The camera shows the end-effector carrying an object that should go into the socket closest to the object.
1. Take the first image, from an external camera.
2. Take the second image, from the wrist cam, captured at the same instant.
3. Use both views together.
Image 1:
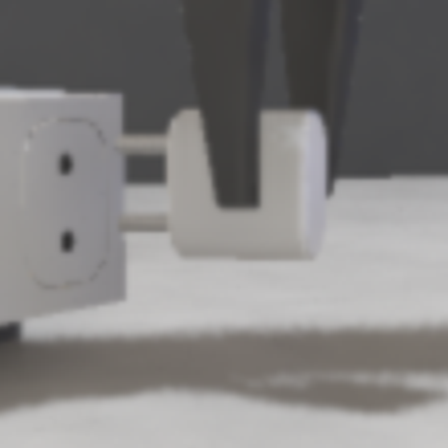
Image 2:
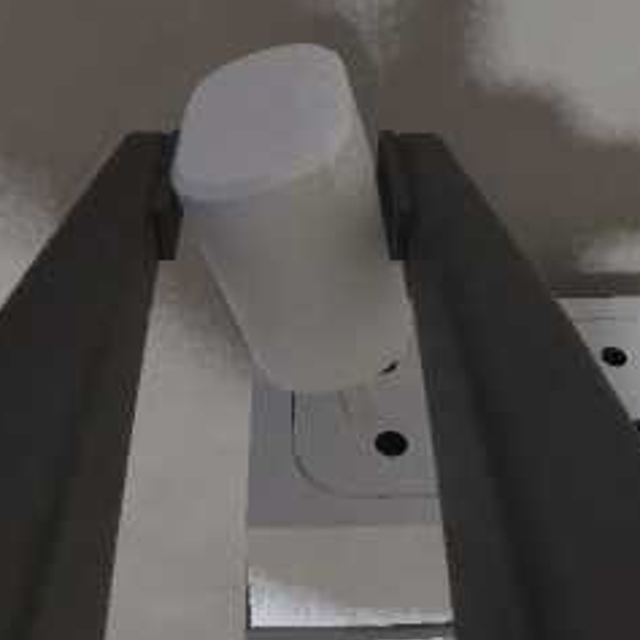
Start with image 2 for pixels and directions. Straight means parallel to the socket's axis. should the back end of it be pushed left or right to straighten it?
right
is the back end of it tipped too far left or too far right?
left
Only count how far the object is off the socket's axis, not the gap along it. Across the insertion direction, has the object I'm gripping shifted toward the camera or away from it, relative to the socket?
It has shifted toward the camera.
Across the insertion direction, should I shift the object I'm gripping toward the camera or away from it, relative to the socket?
I should shift it away from the camera.
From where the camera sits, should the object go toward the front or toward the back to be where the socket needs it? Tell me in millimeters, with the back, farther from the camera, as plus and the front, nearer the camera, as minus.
+5.8 mm
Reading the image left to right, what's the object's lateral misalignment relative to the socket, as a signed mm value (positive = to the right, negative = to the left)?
-5.0 mm
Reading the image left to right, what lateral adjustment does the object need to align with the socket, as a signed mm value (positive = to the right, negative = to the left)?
+5.0 mm
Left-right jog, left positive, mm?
-5.0 mm
